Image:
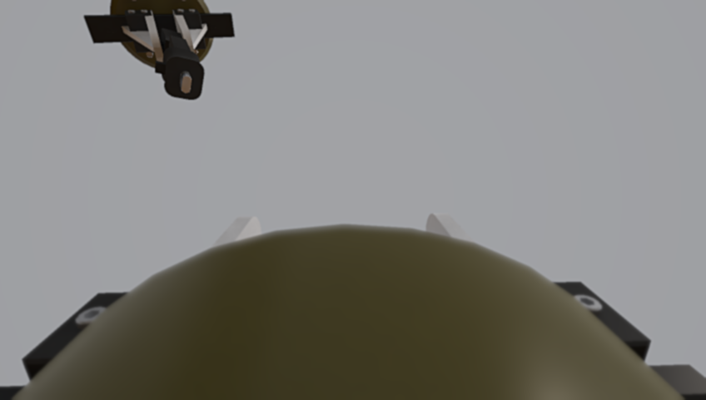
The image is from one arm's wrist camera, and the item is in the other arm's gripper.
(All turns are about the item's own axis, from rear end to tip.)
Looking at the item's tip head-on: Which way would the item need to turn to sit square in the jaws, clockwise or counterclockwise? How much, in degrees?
Counterclockwise, 18 degrees
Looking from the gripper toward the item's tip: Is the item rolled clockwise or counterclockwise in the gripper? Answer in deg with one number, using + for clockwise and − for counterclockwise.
-18
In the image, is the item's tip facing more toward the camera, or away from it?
Toward
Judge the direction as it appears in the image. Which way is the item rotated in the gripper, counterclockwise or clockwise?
Clockwise
